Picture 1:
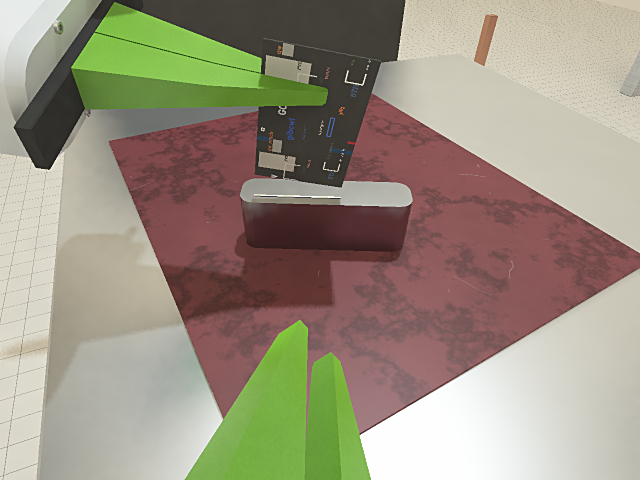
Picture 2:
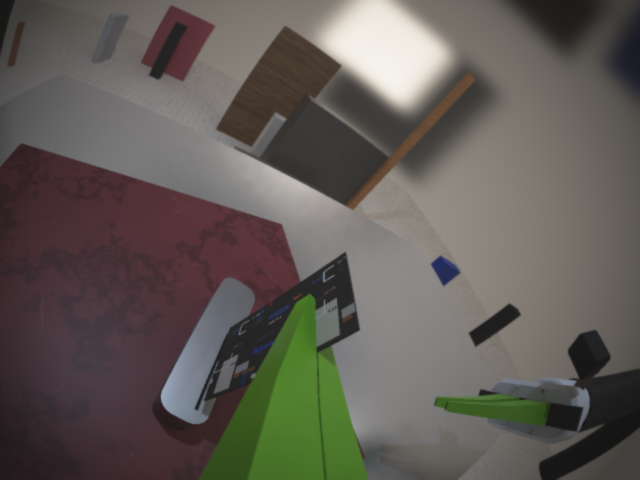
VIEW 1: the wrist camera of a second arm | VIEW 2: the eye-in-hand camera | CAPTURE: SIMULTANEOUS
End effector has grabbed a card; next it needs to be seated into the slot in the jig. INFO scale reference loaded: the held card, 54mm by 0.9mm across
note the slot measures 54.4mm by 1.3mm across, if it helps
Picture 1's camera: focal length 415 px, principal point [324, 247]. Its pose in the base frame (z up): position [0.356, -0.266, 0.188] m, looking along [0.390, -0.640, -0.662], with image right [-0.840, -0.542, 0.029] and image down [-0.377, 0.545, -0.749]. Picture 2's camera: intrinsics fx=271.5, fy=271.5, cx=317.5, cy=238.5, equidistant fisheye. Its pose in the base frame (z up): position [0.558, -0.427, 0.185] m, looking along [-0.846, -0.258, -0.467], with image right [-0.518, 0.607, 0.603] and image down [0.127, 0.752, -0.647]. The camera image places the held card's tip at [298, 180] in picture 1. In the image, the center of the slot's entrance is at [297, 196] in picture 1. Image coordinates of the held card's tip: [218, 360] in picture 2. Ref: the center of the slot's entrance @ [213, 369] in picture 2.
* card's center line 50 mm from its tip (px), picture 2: [285, 323]

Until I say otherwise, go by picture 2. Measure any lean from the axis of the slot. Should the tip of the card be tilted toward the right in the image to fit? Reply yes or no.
yes

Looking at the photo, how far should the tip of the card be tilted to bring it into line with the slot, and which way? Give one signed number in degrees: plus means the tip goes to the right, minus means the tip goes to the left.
15°
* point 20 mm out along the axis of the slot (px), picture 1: [296, 169]
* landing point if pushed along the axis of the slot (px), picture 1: [298, 195]
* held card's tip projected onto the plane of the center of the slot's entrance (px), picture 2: [211, 366]
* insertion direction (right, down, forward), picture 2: [-0.60, 0.65, 0.47]
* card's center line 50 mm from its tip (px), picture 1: [311, 115]

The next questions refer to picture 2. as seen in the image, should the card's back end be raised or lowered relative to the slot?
it should be lowered.

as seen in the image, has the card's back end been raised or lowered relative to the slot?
it's been raised.
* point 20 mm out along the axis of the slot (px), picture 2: [225, 357]

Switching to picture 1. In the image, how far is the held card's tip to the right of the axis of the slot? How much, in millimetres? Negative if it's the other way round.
+1.0
